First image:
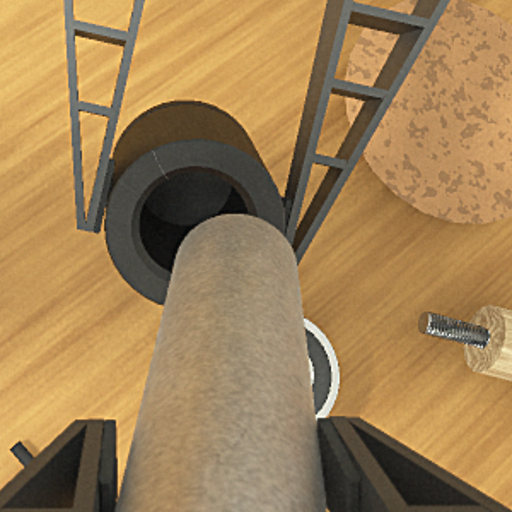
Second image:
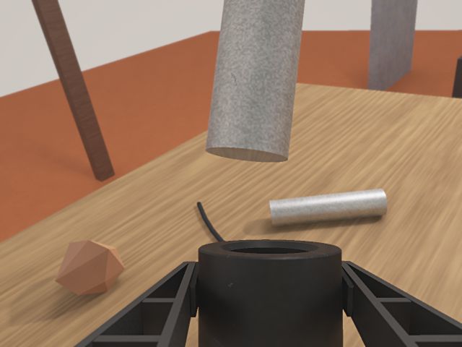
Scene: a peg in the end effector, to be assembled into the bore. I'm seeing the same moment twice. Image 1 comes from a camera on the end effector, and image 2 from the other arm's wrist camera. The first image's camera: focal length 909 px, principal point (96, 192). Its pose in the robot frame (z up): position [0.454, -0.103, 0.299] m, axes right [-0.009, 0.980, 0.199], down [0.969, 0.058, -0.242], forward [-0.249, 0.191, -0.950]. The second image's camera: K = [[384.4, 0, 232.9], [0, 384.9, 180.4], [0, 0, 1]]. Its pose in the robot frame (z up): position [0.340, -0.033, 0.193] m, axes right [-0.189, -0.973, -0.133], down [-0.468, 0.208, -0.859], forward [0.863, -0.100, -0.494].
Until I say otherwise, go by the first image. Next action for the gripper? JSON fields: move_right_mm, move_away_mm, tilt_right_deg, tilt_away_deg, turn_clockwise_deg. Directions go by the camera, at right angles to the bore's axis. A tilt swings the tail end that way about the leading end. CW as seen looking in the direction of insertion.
{"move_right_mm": -5.4, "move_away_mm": -1.7, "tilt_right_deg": 7, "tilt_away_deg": 2, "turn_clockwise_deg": 0}

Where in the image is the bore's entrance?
(194, 227)

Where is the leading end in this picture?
(235, 272)

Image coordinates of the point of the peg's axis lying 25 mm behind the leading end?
(231, 332)

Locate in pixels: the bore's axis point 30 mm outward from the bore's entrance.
(205, 284)

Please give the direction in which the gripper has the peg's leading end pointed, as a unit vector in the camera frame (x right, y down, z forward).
[0.17, -0.28, 0.95]

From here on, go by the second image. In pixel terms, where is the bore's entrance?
(268, 246)

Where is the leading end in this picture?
(246, 155)

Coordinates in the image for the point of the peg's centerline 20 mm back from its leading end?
(255, 79)

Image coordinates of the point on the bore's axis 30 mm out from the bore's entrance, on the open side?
(267, 130)

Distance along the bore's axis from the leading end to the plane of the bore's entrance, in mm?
23.5 mm

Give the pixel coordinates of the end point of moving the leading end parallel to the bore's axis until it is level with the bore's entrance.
(247, 247)

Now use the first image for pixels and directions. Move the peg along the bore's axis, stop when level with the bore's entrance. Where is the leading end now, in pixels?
(222, 229)
